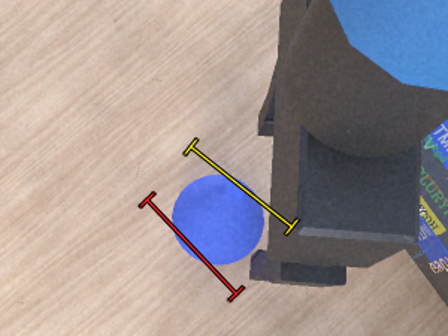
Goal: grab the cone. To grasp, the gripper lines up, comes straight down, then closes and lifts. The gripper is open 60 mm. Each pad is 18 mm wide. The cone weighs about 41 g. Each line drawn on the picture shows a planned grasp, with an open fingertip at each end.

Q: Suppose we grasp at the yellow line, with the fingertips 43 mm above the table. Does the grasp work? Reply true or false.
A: true
